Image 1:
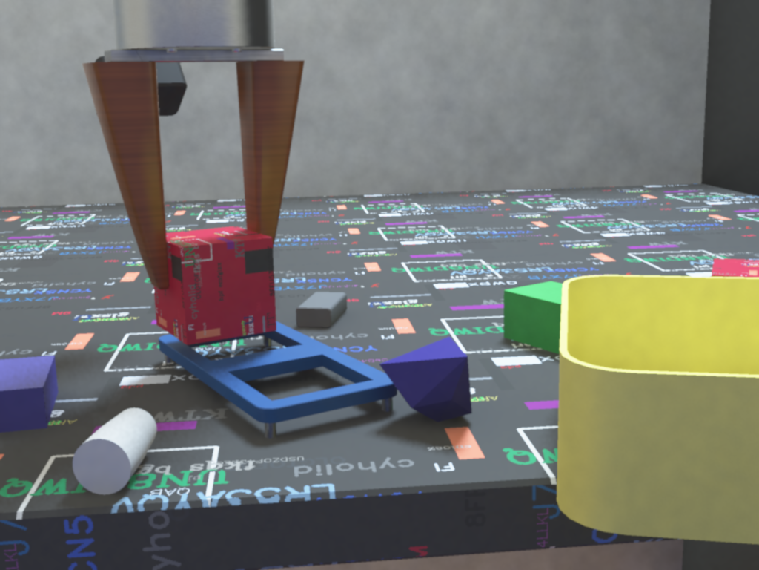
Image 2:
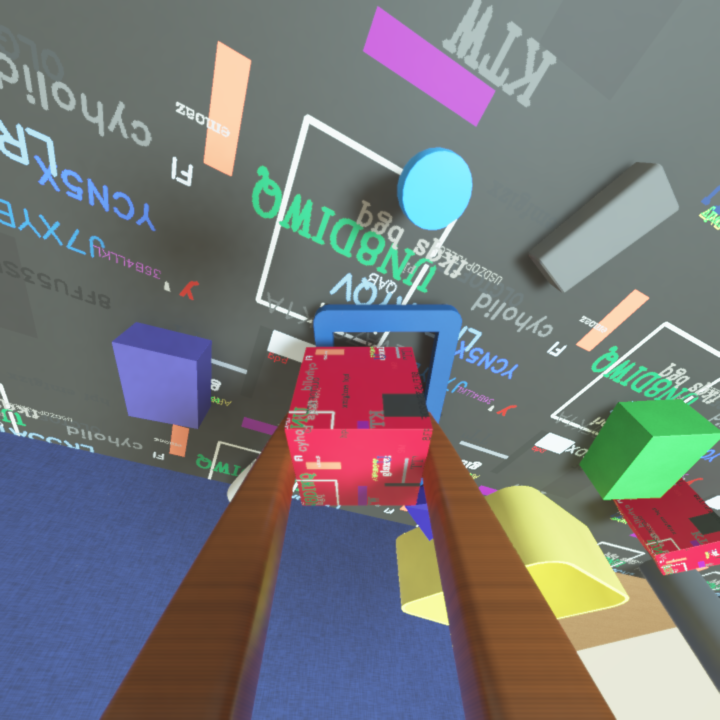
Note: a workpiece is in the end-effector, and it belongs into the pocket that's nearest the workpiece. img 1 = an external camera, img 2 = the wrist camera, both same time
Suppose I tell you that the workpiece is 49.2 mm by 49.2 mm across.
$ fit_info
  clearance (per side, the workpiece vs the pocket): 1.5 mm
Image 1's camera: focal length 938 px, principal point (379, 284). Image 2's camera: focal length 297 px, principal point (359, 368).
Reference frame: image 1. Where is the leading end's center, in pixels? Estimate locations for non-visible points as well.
(215, 327)

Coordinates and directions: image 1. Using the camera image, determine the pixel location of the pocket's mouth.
(238, 341)

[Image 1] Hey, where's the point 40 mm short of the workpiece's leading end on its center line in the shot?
(211, 254)

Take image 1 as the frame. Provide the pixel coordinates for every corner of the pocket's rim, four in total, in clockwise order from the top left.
(176, 338), (263, 324), (302, 344), (210, 360)

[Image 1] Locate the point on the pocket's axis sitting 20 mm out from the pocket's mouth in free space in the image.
(236, 305)

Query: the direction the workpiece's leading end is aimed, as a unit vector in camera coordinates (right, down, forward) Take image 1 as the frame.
[0.02, 0.98, 0.21]

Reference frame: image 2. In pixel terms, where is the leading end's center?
(359, 386)

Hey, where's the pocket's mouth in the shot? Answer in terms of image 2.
(383, 373)

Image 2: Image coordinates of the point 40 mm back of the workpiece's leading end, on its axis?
(358, 451)

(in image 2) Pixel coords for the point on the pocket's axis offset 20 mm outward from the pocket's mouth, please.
(385, 399)

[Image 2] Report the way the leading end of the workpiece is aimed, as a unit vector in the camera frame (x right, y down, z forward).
[0.00, -0.61, 0.79]

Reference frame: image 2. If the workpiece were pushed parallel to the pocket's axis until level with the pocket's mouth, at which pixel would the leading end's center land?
(359, 374)

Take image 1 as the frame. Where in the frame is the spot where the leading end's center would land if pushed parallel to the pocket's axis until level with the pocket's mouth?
(216, 345)

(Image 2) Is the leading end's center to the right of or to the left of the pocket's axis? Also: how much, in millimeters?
left, 13.1 mm

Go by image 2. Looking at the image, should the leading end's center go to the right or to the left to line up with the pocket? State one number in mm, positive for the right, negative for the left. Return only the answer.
13.1
